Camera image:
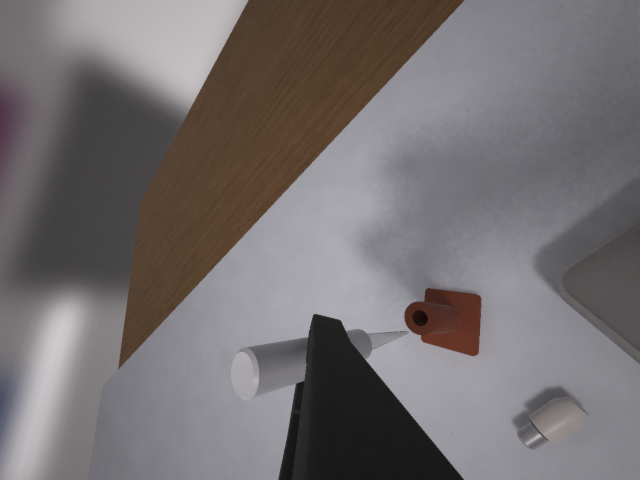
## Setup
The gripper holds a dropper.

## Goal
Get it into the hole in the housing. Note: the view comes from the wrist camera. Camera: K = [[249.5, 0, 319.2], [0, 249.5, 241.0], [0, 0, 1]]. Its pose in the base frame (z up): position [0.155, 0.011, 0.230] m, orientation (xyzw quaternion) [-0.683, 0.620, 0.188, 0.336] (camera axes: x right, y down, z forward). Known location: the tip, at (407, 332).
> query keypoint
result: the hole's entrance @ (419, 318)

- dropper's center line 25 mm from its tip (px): (388, 336)
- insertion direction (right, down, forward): [0.67, 0.23, 0.70]
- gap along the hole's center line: 10.2 mm
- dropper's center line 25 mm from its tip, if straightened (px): (387, 333)
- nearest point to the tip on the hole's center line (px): (413, 317)
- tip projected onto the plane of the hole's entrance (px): (414, 331)
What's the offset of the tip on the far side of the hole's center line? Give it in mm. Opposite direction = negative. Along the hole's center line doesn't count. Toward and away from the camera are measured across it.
4.9
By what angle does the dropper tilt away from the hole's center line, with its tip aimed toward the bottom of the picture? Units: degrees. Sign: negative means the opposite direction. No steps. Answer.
-4
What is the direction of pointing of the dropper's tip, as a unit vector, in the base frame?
[0.06, 0.03, -1.00]
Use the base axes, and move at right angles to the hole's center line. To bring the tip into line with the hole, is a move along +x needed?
yes
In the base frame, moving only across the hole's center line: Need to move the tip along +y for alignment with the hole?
no
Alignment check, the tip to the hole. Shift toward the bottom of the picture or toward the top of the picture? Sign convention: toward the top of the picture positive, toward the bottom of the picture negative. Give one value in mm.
8.3
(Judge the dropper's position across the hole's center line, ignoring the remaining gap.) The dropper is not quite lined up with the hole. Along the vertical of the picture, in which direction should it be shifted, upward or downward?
Upward
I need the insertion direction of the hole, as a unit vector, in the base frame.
[0.00, 0.00, -1.00]
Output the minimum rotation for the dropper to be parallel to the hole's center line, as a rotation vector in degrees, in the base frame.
[-2, 3, 0]
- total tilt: 4°
